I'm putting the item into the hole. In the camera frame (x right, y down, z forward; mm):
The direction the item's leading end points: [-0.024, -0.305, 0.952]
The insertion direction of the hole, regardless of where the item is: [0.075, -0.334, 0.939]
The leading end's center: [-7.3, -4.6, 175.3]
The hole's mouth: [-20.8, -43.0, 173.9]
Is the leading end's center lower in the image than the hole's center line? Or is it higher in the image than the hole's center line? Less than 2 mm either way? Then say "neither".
Lower
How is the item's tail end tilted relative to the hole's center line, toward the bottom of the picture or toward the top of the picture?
Up
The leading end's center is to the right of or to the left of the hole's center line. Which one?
Right
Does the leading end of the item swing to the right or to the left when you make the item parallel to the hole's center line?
Right
